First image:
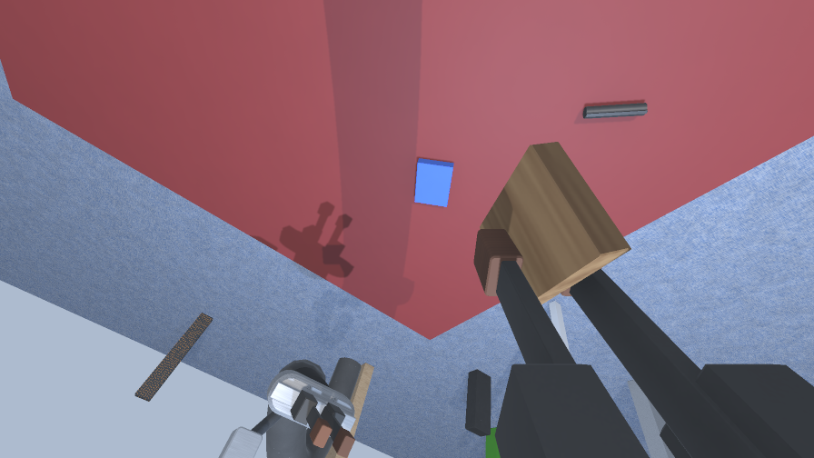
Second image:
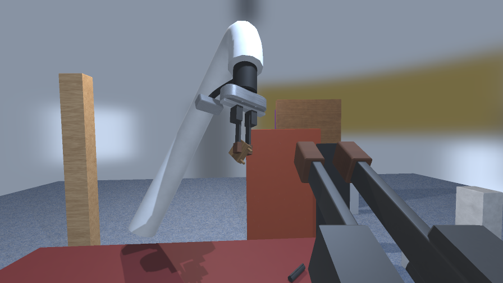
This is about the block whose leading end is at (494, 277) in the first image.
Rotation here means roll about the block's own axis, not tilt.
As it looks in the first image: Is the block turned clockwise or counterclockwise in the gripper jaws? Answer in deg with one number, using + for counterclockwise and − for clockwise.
15
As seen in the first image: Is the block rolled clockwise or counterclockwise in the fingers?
counterclockwise
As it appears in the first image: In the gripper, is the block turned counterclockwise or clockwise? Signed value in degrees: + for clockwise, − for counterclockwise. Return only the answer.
-15
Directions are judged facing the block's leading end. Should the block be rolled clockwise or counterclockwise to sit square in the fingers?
counterclockwise
